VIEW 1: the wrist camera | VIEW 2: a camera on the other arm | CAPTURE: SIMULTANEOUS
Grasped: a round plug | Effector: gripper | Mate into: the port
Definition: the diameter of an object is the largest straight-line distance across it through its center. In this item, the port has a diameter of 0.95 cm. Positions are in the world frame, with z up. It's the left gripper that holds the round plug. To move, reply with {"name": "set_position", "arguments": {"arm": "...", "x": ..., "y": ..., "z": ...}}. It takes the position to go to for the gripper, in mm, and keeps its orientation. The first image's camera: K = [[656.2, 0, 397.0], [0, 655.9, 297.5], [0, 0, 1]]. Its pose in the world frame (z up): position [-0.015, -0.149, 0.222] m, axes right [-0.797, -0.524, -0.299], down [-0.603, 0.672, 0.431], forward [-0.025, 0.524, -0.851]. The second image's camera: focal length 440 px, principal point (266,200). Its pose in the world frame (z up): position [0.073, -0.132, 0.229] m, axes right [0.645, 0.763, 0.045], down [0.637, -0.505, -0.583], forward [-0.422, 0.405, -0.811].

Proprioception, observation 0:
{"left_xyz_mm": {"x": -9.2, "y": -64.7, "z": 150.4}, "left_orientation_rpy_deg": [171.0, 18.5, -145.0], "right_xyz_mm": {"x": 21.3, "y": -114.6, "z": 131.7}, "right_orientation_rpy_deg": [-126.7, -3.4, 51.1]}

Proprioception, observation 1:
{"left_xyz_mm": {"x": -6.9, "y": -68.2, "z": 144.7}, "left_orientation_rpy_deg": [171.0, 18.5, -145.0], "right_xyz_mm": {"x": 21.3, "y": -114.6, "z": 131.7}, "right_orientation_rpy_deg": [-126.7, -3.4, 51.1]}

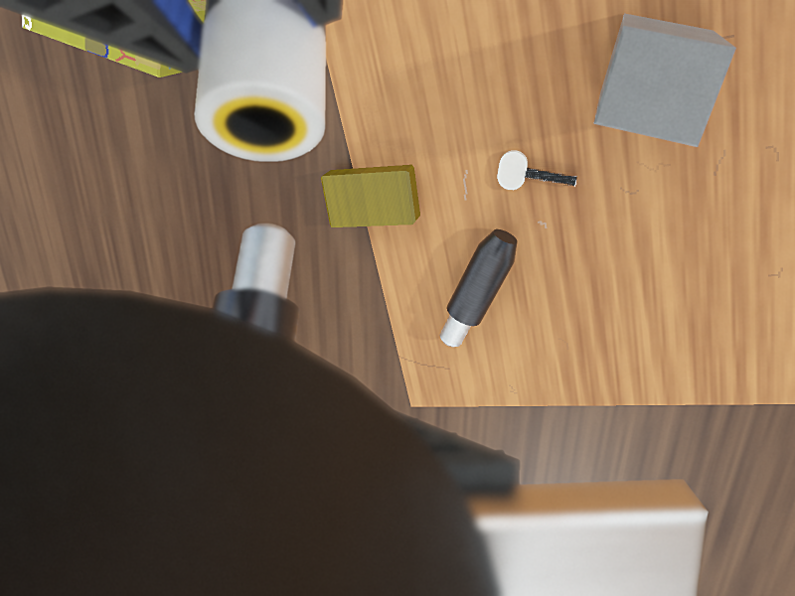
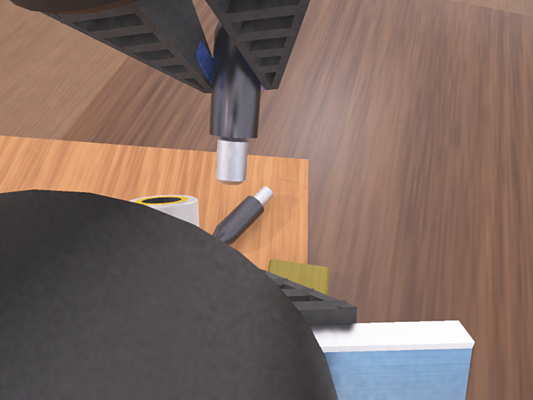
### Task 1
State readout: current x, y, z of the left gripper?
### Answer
{"x": -6.9, "y": -68.2, "z": 144.7}
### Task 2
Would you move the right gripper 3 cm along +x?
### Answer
{"name": "set_position", "arguments": {"arm": "right", "x": 51.3, "y": -114.6, "z": 131.7}}
